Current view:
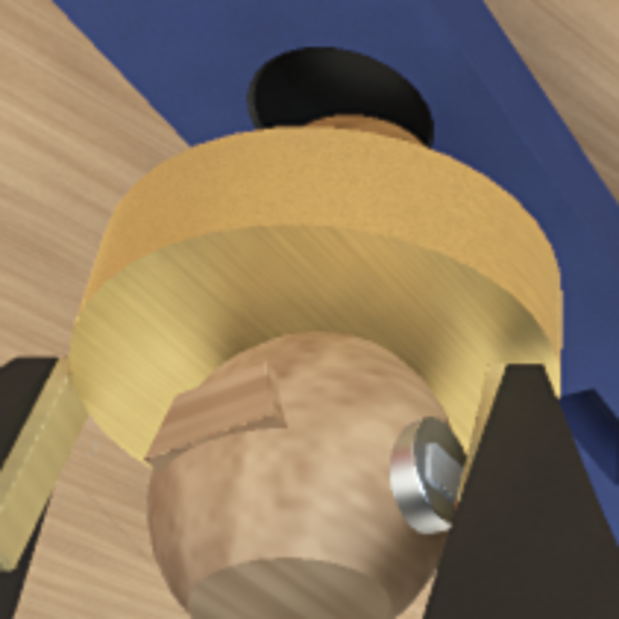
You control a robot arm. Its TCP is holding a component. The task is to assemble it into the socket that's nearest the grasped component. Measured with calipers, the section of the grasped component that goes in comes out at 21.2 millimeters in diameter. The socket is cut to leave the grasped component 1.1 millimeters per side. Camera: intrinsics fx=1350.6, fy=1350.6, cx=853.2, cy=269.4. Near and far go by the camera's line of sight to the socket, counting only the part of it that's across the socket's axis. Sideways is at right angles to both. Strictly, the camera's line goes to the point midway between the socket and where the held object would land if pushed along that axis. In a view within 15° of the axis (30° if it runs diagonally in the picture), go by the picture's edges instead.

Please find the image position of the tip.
(360, 172)
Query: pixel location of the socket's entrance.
(342, 119)
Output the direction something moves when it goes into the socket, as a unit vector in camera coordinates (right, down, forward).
[-0.04, -0.73, 0.69]
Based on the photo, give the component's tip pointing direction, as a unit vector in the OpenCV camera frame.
[-0.14, -0.73, 0.67]
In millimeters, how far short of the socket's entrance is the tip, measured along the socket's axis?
9.5 mm
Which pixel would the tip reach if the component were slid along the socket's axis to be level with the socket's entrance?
(374, 126)
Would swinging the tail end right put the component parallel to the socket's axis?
no
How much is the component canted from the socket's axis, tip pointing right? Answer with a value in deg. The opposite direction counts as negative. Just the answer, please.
-5.5
